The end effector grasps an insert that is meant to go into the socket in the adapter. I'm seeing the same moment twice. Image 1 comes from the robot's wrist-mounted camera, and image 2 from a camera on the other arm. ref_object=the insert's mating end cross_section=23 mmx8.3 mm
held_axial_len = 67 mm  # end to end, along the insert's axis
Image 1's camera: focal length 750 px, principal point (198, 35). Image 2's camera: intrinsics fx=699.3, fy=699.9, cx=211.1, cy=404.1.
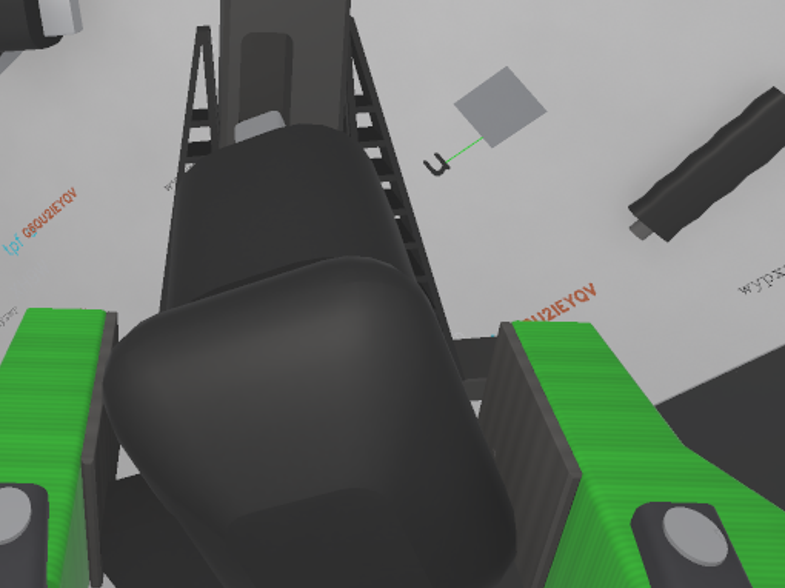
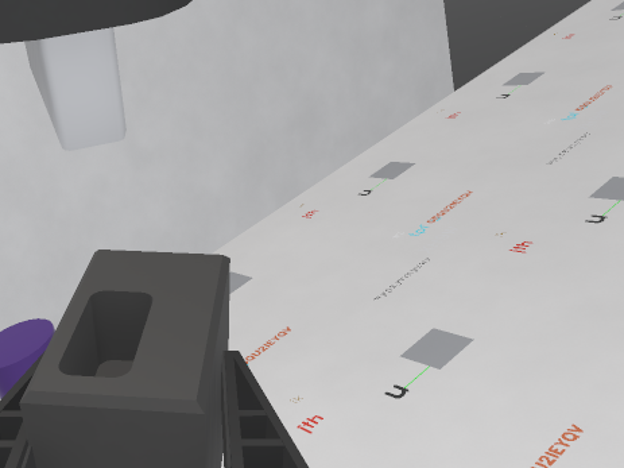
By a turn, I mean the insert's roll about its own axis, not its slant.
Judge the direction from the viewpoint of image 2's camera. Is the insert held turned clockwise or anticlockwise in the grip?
anticlockwise
